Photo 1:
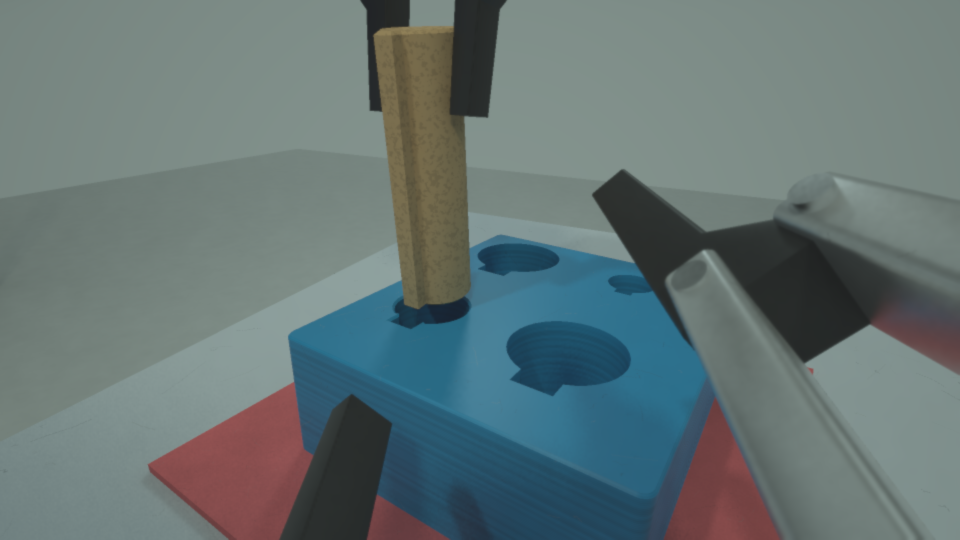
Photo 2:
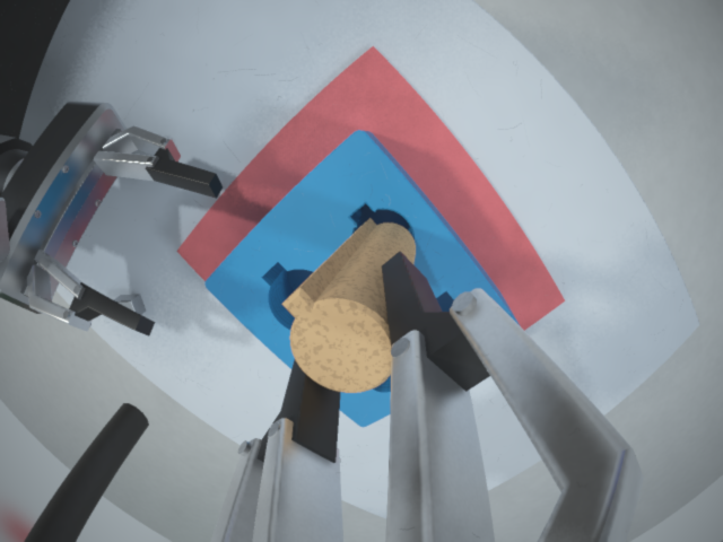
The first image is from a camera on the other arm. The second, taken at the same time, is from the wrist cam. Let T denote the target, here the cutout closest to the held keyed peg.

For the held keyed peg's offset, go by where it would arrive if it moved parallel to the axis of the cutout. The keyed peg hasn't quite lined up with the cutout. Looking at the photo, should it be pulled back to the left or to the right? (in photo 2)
It should be pulled back to the left.
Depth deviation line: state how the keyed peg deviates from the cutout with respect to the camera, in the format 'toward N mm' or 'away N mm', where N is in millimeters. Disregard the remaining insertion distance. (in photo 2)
away 3 mm
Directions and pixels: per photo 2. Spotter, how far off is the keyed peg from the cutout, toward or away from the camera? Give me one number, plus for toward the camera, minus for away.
-3 mm
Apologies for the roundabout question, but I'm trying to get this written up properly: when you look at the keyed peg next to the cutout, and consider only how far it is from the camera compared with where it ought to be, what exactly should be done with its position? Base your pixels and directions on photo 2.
Move it closer to the camera
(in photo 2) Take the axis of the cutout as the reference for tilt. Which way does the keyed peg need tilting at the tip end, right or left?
Left
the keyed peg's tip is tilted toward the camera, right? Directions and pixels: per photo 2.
no
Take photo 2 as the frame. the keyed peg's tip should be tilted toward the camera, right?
yes
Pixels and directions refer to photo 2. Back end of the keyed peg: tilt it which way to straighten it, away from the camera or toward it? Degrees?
Away from the camera, 4°
